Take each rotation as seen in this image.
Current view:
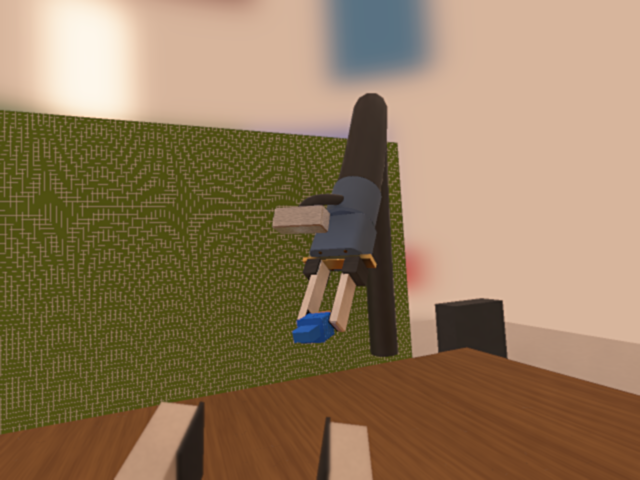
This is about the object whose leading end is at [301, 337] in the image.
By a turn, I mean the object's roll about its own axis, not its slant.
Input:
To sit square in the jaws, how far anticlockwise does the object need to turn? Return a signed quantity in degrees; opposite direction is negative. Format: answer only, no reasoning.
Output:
-5

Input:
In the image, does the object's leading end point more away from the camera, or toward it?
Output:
Toward
